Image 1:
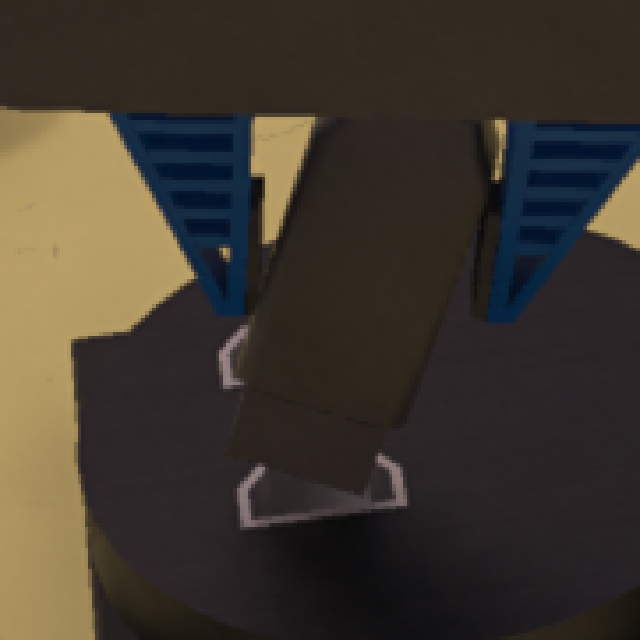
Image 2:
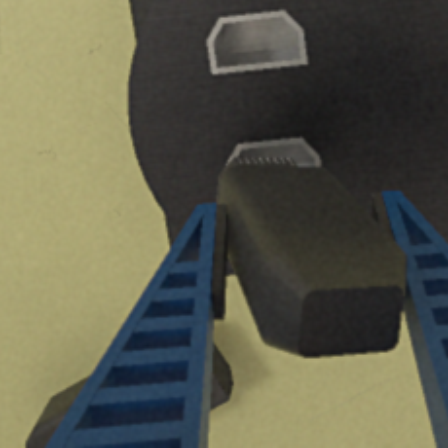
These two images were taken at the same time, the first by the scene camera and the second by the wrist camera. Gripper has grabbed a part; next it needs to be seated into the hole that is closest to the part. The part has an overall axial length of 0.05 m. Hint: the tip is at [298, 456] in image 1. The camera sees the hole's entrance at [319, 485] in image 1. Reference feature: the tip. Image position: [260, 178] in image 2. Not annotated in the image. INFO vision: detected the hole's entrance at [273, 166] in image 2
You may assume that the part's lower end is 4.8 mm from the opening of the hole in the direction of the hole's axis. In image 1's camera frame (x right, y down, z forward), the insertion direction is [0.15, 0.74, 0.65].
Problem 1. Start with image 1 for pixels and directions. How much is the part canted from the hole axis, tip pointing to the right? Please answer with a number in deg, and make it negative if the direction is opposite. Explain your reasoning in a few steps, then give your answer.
Tip at [298, 456]
30 mm back along its center line: [371, 241]
If it were straight, that would be at [271, 243]
The difference has a component of 99.9 px to the right
At about 9.38 px/mm, that's 99.9 / 9.38 = 10.7 mm
Its back end leans asin(10.7 / 30) = 21° that way, so its tip points to the left
So: -21

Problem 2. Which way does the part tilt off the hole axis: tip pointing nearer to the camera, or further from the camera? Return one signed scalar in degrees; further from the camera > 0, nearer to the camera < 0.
-1

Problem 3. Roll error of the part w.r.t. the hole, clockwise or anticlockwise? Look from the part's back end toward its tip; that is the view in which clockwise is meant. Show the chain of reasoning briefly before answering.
Across its tip, its midline runs from [229, 435] to [367, 476]
Matched to the hole, that would run from [229, 446] to [367, 466]
So it's rolled about 14° clockwise
So: clockwise

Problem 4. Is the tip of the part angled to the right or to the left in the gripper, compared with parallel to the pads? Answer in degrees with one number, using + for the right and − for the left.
-13

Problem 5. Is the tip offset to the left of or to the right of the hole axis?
left

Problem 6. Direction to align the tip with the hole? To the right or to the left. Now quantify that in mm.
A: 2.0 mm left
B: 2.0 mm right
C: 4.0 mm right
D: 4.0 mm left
B
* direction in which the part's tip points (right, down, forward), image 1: [-0.21, 0.75, 0.62]
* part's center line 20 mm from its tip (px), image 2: [287, 221]
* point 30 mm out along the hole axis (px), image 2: [251, 247]
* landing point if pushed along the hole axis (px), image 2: [263, 168]
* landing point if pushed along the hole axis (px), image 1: [302, 488]
